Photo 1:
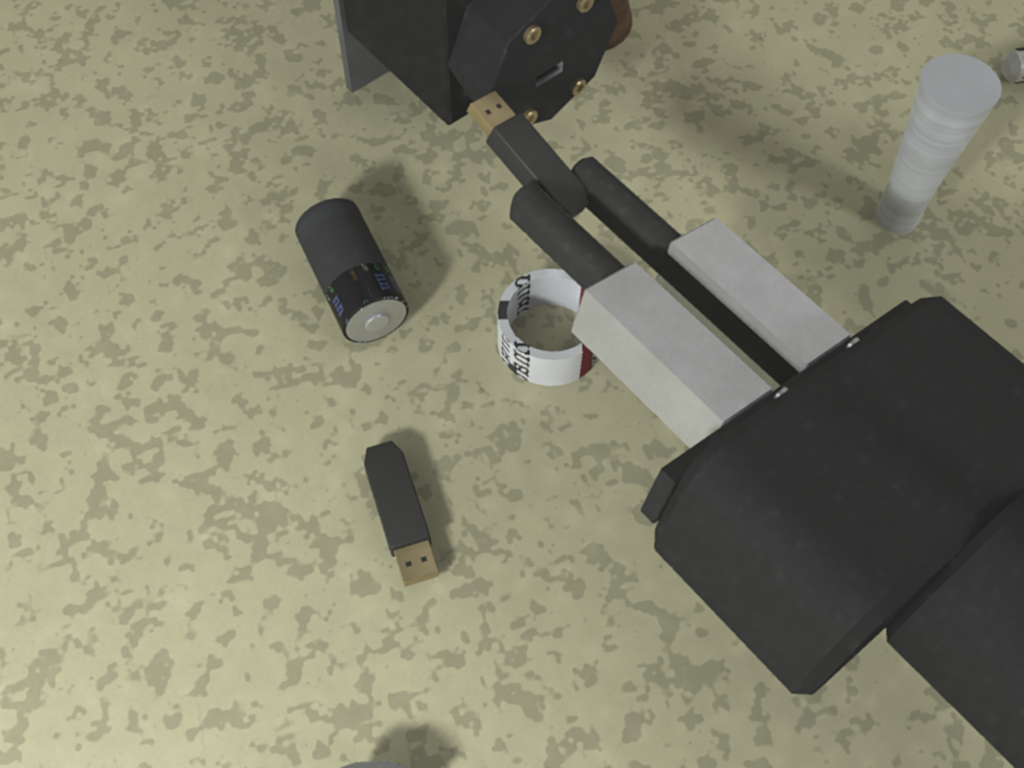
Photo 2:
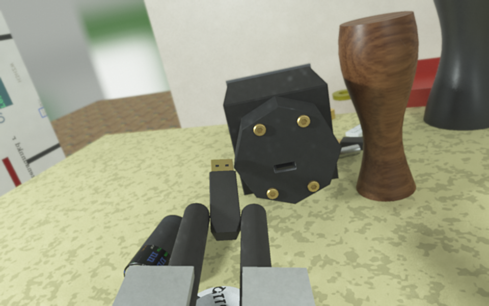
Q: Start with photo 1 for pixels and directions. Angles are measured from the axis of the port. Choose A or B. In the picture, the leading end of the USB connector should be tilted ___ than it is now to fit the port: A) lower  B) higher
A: A
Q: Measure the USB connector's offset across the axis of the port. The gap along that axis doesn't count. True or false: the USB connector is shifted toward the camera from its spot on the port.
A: True
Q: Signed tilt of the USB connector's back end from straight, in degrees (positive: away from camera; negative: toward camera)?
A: +16°
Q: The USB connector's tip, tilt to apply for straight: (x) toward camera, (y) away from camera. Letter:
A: y
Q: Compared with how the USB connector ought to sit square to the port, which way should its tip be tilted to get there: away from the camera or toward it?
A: Away from the camera
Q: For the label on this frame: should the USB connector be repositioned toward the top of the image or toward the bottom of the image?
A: Top
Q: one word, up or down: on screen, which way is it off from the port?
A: down
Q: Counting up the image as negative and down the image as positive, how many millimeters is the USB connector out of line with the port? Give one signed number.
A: +22.5 mm
